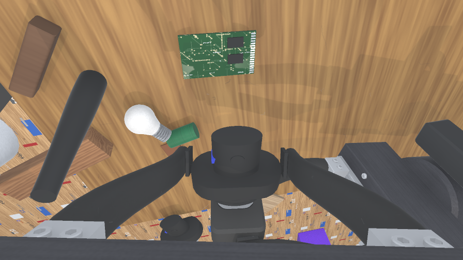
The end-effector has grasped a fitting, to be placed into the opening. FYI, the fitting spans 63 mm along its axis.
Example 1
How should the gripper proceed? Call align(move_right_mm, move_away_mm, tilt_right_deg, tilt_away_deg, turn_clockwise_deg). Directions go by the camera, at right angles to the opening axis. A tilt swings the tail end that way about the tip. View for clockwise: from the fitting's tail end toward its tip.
align(0.0, 0.0, 0, 0, 0)

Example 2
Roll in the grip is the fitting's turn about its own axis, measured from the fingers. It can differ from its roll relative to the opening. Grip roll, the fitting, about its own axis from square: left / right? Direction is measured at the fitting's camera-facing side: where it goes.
right
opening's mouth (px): (235, 200)
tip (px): (235, 199)
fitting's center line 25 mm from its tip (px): (235, 177)
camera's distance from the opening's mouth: 20.2 cm
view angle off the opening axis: 34.8°
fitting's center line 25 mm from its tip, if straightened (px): (235, 177)
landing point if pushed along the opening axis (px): (235, 200)
